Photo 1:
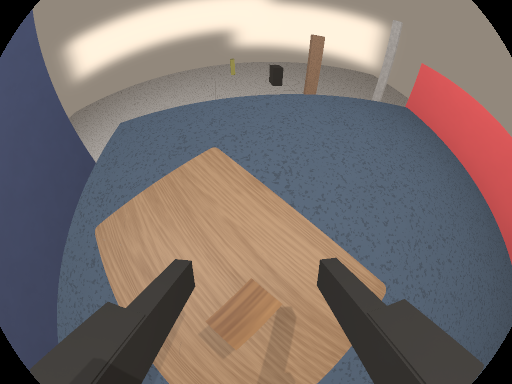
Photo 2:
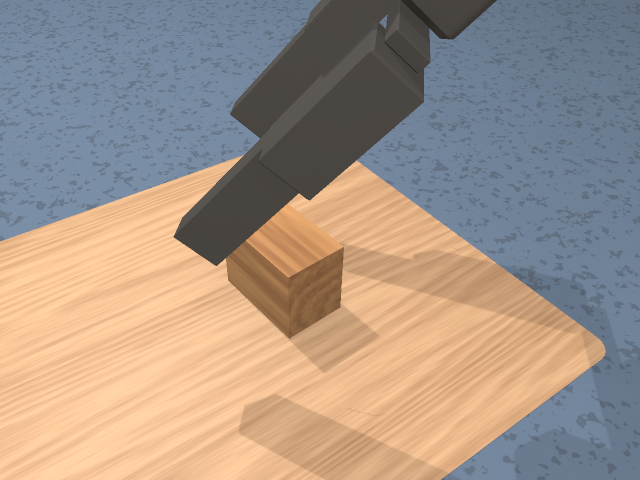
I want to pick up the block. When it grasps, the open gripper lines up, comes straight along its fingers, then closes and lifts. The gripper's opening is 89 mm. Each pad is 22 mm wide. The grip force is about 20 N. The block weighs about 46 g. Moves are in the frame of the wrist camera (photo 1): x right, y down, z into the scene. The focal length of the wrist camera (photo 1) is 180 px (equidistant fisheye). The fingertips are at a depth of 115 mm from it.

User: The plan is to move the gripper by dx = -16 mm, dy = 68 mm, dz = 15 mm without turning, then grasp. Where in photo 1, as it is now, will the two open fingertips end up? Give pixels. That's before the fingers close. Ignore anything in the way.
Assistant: (192, 325) and (287, 328)

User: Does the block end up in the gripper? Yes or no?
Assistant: No

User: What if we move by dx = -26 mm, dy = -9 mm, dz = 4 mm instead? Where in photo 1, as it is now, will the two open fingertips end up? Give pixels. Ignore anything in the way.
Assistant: (163, 256) and (282, 261)

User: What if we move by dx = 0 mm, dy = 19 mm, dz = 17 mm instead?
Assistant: (202, 284) and (309, 283)

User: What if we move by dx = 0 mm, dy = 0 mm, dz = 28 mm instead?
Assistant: (204, 259) and (307, 259)

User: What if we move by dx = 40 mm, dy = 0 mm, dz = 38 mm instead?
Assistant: (250, 257) and (343, 251)

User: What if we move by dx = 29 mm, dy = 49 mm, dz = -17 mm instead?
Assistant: (235, 341) and (350, 328)

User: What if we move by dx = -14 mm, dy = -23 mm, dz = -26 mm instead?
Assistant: (155, 252) and (312, 255)

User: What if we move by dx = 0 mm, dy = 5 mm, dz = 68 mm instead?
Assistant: (214, 251) and (297, 250)
